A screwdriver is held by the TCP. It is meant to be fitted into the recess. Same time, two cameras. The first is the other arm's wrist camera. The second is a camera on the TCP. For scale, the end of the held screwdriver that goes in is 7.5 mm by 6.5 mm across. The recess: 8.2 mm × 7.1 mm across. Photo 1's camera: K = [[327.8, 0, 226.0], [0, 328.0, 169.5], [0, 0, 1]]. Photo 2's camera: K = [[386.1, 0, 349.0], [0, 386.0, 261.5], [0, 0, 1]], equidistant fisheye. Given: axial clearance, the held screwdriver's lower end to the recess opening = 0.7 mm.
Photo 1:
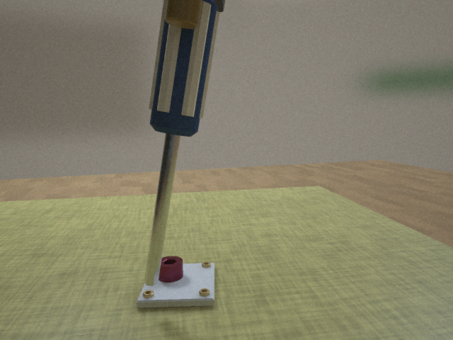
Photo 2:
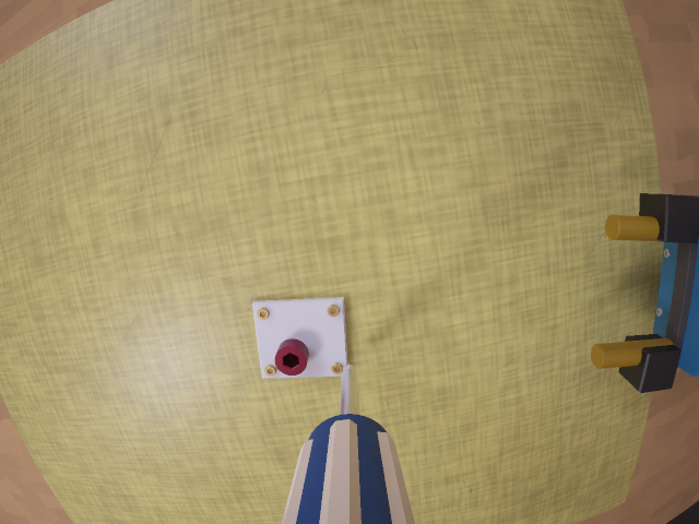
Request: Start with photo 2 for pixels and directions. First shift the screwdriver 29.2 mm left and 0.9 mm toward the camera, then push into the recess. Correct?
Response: Not yet. Tilt the screwdriver's back end 2° right and 10° away from the camera, pivoting on its leading end. Twist it 3° counterclockwise, as seen from its back end. Then make that move, and push it straight in.
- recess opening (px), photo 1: (169, 261)
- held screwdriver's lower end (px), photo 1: (150, 283)
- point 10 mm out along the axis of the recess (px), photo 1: (169, 246)
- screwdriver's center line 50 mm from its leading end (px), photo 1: (164, 194)
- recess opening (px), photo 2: (290, 361)
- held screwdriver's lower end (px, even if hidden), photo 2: (349, 370)
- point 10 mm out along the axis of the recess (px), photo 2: (288, 370)
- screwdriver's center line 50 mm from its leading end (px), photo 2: (349, 408)
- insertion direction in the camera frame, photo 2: [-0.02, -0.18, 0.98]
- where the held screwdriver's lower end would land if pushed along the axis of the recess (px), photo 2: (349, 370)
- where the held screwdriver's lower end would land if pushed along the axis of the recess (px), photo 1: (150, 284)
